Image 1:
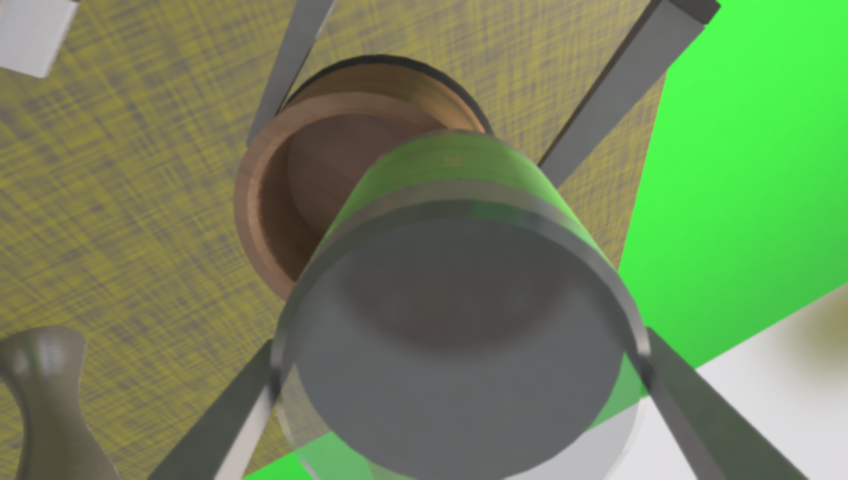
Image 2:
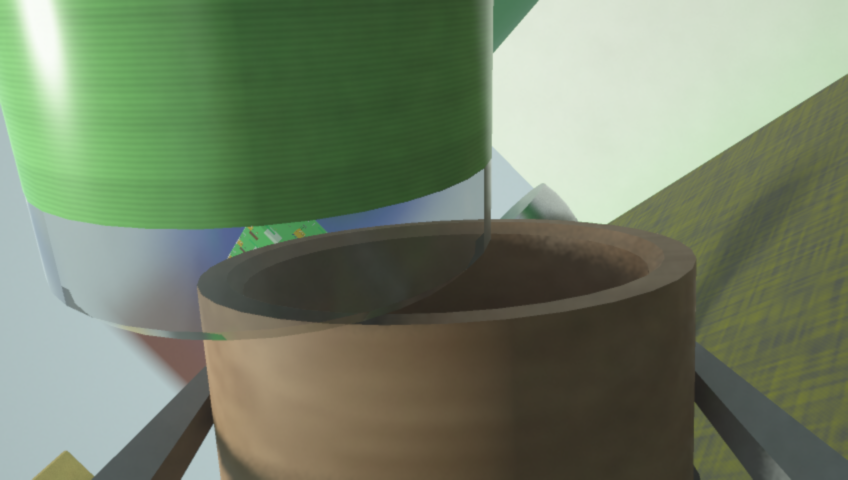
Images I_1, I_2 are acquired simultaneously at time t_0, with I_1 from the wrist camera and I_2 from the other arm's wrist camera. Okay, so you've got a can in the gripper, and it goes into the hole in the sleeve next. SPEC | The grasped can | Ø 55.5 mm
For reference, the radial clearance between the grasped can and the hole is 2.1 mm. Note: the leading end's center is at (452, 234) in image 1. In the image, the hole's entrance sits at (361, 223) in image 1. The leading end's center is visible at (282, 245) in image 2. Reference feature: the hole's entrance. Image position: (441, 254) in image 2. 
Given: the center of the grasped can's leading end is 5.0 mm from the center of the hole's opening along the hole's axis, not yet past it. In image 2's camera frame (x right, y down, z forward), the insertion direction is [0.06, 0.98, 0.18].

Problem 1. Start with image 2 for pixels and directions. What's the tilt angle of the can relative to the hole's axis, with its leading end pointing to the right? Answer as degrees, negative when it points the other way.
-1
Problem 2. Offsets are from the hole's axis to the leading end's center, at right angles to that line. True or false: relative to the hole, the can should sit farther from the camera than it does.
True
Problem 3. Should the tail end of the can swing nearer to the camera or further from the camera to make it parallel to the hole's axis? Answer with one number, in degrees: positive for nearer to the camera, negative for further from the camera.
-11
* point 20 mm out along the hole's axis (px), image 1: (346, 258)
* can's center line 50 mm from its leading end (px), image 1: (455, 307)
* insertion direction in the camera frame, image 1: [0.11, -0.45, 0.88]
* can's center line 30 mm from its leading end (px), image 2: (255, 6)
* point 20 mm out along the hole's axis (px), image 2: (434, 121)
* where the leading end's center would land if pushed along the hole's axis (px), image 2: (285, 281)
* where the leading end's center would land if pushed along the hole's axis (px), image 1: (453, 226)
